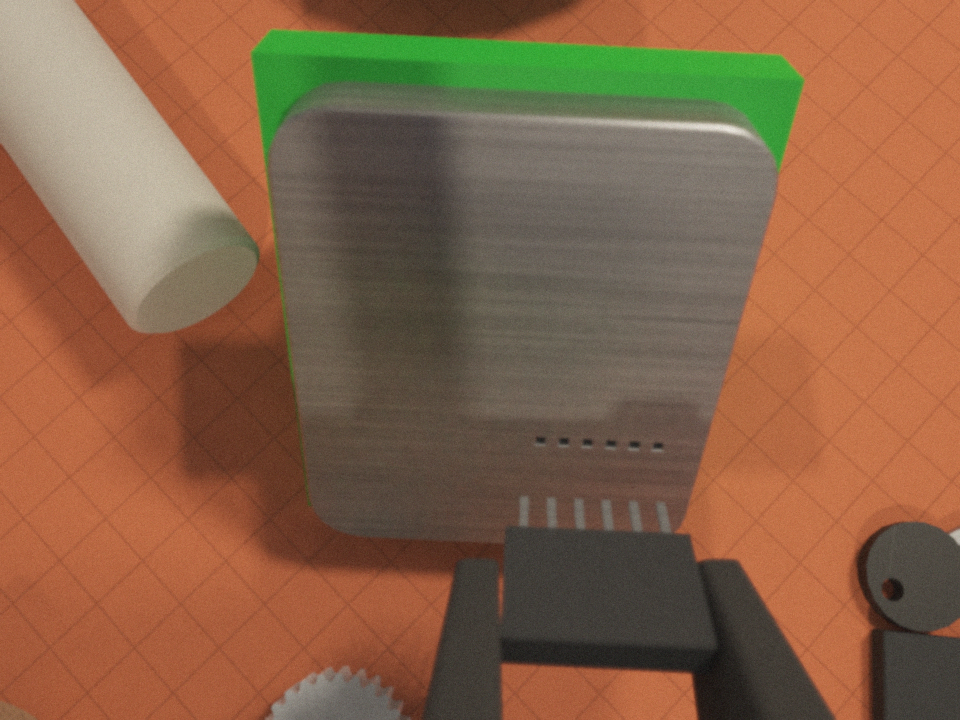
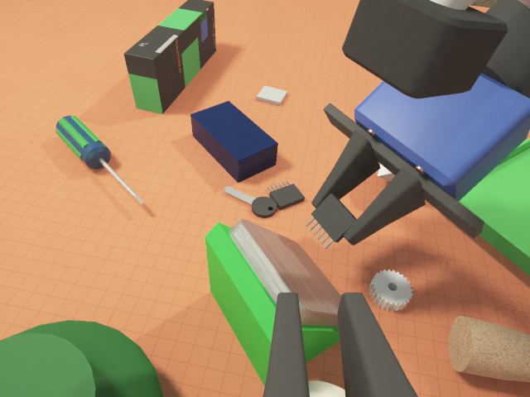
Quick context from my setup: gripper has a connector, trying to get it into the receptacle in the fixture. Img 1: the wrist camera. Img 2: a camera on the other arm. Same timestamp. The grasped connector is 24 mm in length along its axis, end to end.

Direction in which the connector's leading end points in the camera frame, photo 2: [-0.64, 0.71, 0.28]
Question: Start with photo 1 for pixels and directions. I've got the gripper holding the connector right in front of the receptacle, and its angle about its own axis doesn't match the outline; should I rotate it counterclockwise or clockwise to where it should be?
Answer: Rotate it 2° clockwise.
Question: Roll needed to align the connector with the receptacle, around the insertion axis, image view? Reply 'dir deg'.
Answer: cw 2
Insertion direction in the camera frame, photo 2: [-0.68, 0.71, 0.18]
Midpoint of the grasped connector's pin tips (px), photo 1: (592, 502)
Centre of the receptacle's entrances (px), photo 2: (296, 253)
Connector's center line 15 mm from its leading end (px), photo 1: (600, 590)
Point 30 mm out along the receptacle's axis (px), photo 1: (622, 617)
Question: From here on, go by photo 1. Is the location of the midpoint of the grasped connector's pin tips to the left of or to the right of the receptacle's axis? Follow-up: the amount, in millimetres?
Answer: 2.0 mm left
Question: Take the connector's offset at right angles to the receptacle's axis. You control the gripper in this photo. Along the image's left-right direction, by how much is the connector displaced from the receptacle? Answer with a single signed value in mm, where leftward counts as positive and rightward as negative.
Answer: +2.0 mm
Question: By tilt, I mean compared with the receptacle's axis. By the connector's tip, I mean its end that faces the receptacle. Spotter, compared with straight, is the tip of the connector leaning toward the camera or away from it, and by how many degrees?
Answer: Away from the camera, 6°
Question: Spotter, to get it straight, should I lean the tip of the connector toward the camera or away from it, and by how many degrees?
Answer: Toward the camera, 6°
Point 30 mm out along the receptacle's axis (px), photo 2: (332, 218)
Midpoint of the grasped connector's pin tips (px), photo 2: (315, 237)
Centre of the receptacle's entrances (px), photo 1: (599, 444)
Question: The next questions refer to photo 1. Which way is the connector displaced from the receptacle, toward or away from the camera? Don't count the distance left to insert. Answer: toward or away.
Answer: toward
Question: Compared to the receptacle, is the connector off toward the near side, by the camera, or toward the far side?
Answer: Toward the near side, 4.8 mm.
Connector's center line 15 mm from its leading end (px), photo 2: (333, 218)
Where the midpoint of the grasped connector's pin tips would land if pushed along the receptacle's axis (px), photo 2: (295, 256)
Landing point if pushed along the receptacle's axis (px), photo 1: (582, 421)
